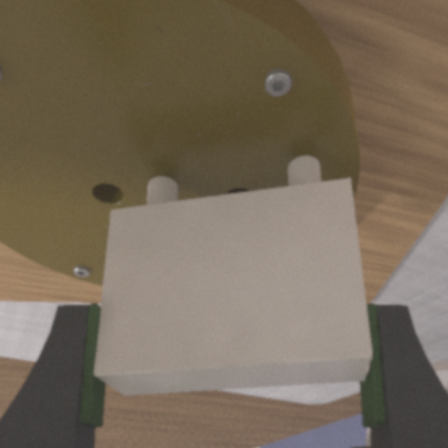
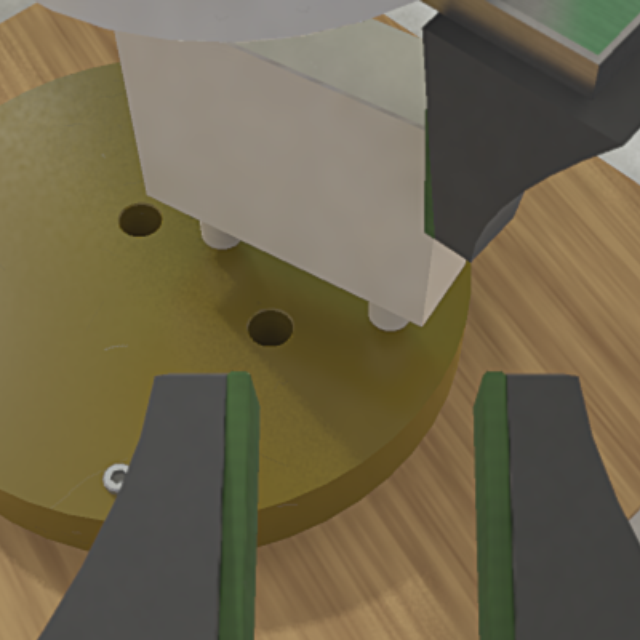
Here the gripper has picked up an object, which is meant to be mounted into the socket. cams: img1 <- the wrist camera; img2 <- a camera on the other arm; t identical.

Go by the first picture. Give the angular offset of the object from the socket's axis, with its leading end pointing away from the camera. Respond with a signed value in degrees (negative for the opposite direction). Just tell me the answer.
0
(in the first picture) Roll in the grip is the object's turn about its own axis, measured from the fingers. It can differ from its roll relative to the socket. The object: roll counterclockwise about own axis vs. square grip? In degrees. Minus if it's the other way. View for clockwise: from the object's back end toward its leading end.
11
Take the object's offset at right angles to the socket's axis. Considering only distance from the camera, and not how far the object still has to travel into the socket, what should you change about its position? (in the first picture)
Move it farther from the camera
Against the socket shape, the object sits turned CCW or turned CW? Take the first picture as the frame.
CCW
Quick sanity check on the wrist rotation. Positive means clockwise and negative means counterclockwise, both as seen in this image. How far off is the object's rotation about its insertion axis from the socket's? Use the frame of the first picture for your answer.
-14°
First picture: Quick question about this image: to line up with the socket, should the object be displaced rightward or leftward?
It should be displaced leftward.
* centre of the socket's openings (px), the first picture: [174, 196]
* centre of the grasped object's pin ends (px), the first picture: [231, 175]
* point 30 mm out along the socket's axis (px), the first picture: [170, 291]
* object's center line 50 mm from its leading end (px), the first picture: [232, 359]
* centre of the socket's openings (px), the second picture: [203, 272]
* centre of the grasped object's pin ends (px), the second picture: [304, 274]
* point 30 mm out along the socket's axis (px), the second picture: [186, 154]
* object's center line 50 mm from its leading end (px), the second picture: [300, 54]
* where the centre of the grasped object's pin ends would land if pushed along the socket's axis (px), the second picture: [304, 283]
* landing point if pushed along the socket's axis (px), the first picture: [231, 168]
